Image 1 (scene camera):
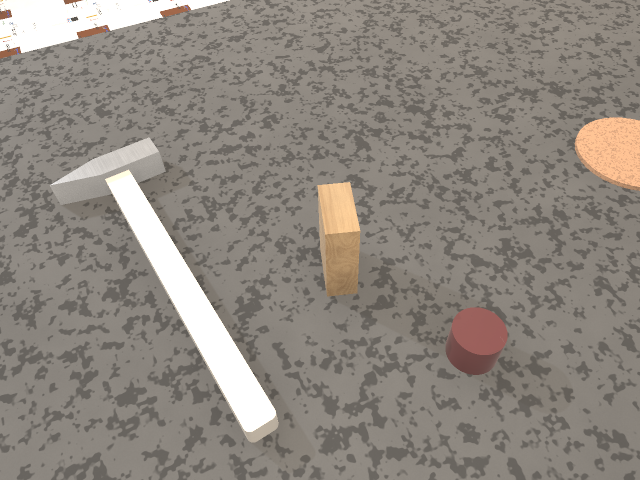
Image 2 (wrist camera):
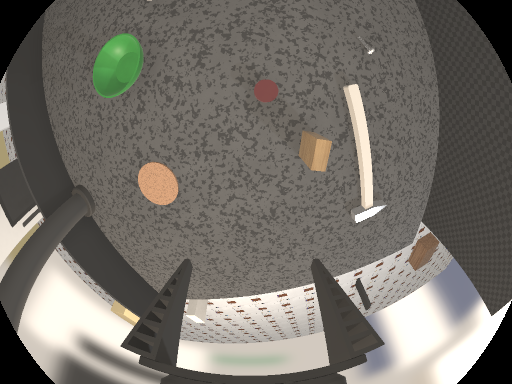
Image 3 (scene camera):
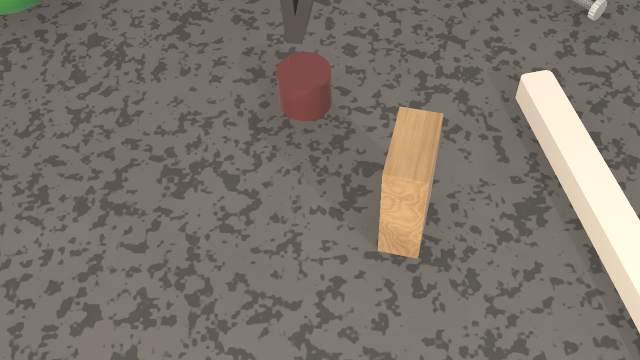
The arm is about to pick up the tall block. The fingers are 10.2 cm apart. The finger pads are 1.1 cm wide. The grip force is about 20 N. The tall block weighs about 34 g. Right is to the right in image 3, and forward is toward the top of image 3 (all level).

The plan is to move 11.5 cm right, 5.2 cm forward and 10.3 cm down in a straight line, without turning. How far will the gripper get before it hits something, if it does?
All the way
